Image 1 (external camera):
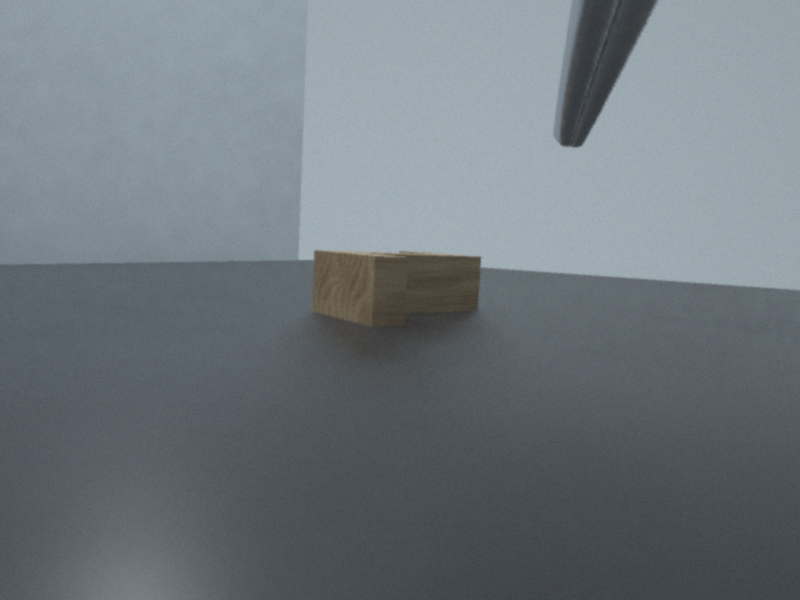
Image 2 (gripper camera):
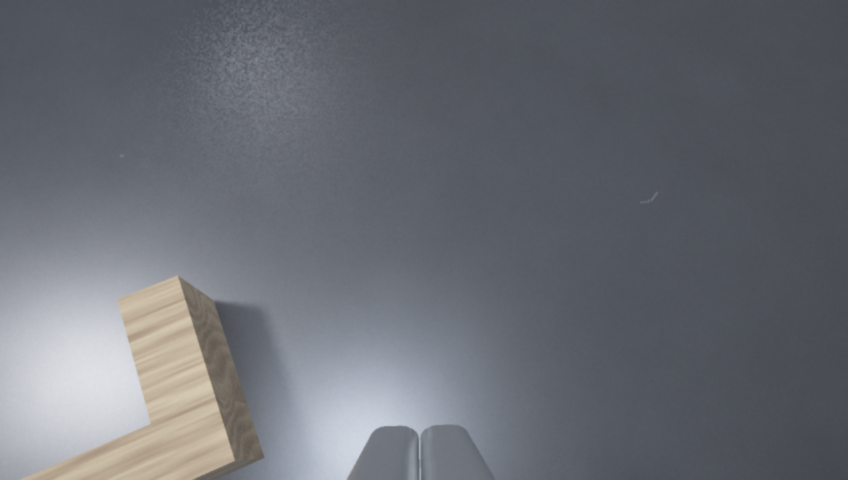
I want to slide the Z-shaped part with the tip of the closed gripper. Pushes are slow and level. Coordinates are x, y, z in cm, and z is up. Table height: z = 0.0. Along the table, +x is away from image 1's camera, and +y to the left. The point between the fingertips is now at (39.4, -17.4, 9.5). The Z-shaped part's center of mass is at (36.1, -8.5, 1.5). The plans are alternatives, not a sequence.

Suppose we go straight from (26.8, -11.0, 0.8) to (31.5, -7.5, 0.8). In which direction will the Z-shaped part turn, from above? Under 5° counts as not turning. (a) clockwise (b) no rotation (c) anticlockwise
a

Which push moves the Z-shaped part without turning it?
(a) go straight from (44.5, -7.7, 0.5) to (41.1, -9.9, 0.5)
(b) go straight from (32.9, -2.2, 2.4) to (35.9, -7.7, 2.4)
(b)

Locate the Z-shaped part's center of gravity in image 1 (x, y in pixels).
(401, 282)

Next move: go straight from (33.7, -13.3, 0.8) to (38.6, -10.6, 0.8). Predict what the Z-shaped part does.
It slides, and turns counterclockwise by about 20° (seen from above).

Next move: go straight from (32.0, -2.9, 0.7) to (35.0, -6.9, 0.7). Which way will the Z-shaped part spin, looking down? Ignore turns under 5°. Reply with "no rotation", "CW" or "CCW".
no rotation
